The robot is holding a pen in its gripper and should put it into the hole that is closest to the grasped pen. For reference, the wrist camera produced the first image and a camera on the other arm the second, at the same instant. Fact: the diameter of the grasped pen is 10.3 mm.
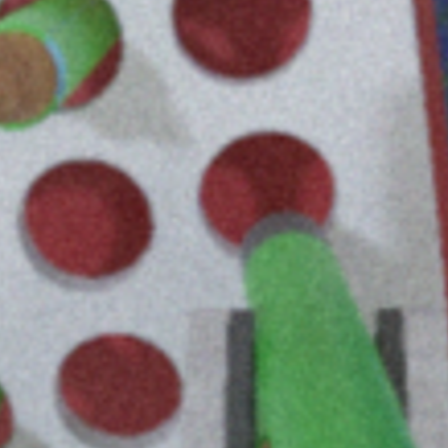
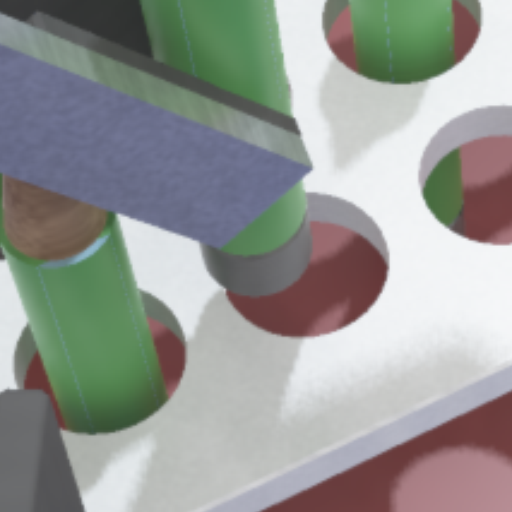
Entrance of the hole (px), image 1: [268, 199]
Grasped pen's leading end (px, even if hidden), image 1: [285, 254]
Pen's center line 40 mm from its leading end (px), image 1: [327, 400]
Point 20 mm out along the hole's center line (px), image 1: [271, 247]
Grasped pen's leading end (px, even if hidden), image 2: [258, 252]
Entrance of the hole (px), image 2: [304, 263]
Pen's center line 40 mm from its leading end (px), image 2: [211, 18]
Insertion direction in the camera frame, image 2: [-0.01, 0.48, 0.88]
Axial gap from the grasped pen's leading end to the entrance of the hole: 0.76 cm
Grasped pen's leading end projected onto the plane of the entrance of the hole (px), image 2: [266, 292]
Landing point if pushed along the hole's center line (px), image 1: [283, 236]
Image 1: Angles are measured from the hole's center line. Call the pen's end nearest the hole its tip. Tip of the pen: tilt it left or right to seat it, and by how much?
Right by 3°
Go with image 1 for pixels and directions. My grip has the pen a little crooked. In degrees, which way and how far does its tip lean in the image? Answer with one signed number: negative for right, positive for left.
3°
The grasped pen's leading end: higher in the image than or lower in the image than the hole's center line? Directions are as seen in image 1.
Lower
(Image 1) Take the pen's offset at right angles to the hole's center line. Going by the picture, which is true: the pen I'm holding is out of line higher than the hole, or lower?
lower
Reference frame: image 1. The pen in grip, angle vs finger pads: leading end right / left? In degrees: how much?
Left, 5°
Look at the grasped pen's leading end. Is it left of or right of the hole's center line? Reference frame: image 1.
Right
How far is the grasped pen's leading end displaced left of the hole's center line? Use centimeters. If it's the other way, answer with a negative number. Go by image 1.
-0.17
